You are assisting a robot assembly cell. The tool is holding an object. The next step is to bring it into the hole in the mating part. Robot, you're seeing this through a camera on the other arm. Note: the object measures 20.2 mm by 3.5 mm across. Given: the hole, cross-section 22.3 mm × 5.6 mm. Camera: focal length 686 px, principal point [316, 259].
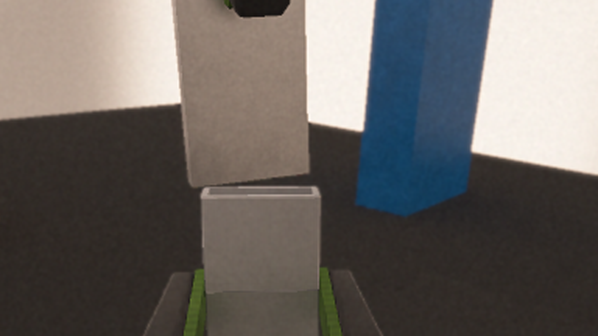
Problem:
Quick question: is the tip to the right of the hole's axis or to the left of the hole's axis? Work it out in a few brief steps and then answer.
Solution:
Tip at [249, 178], hole at [260, 191]
Gap along the axis ≈ 10.0 mm
Pushed straight in, it lands at [250, 234]
Its miss has a component of 10.7 px to the left
Scale that way ≈ 5.16 px/mm
Offset = 10.7 / 5.16 = 2.1 mm
So: left
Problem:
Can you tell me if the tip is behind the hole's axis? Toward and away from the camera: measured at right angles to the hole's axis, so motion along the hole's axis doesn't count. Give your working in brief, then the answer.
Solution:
Tip at [249, 178], hole at [260, 191]
Gap along the axis ≈ 10.0 mm
Pushed straight in, it lands at [250, 234]
Its miss has a component of 42.8 px toward the viewer
Scale that way ≈ 1.45 px/mm
Offset = 42.8 / 1.45 = 29.5 mm
So: no
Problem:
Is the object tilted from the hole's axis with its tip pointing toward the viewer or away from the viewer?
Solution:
away
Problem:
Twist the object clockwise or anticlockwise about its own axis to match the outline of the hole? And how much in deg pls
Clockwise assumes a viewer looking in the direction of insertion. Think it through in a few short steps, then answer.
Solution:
Across its tip, its midline runs from [190, 185] to [305, 171]
Matched to the hole, that would run from [189, 180] to [309, 176]
So it's rolled about 16° anticlockwise
So: clockwise, 16 degrees
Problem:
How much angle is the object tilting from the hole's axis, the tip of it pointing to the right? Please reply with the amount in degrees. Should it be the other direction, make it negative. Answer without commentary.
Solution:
2
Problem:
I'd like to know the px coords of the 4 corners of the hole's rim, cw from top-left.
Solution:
[209, 188], [311, 187], [313, 194], [207, 195]
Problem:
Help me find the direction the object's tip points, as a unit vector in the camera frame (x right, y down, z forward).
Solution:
[0.01, 0.91, 0.41]
